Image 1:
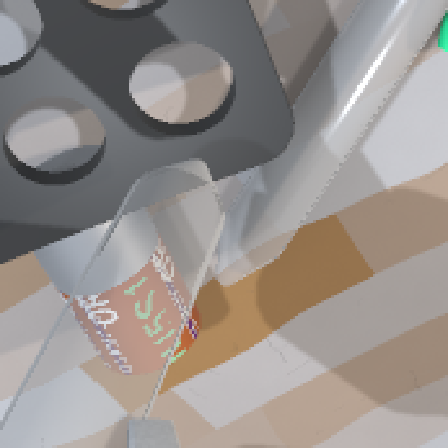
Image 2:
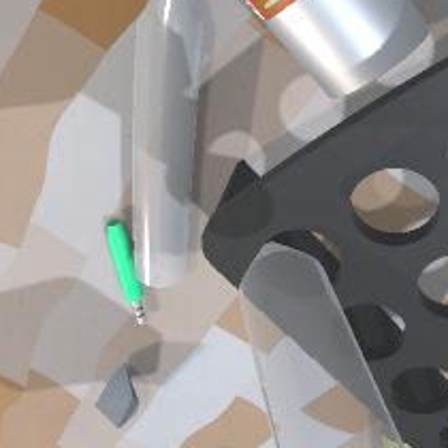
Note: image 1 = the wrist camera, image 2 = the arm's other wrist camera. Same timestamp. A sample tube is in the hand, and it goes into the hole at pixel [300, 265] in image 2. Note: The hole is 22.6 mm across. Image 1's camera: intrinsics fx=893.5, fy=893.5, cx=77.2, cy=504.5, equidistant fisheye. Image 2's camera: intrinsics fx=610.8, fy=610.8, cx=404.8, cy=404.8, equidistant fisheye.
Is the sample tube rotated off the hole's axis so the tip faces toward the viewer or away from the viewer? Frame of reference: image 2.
Away
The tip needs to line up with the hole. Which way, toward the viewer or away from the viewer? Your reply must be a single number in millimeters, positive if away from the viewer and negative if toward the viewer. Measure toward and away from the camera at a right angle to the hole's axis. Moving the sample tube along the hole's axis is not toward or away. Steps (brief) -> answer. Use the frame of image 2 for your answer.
Image 2: tip at (271, 251), hole at (300, 265)
Image 1: tip at (196, 168), hole at (182, 90)
Let g be the gap along the axis, d the offset away from image 2's camera, and s the offset to the right in image 2
s ≈ -8.1 mm
In image 2 it looks -2.0 mm out along the axis: 0.6 g + 0.8 d + 0.03 s = -2.0
In image 1 it looks 16.9 mm out along the axis: 0.43 g - 0.68 d - 0.59 s = 16.9
Solving: g = 11.3 mm, d = -10.7 mm
Answer: 10.7
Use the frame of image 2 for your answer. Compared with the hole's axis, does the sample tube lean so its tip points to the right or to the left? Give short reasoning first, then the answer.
Tip at (271, 251)
50 mm back along its center line: (316, 387)
If it were straight, that would be at (230, 411)
The difference has a component of 79.3 px to the right
At about 5.57 px/mm, that's 79.3 / 5.57 = 14.2 mm
Its back end leans asin(14.2 / 50) = 16° that way, so its tip points to the left
Answer: Left
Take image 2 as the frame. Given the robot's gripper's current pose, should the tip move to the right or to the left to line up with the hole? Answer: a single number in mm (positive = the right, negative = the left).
8.1
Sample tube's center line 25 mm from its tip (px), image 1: (166, 231)
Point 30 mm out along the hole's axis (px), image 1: (198, 157)
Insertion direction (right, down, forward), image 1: [0.00, -0.78, 0.62]
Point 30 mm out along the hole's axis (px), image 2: (285, 342)
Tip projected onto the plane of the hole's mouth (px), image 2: (278, 225)
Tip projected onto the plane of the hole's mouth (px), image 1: (190, 143)
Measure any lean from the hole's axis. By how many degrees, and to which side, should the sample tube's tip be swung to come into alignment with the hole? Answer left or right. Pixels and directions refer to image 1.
19 degrees, left
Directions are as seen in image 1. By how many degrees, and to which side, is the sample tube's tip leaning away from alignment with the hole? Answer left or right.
19 degrees, right
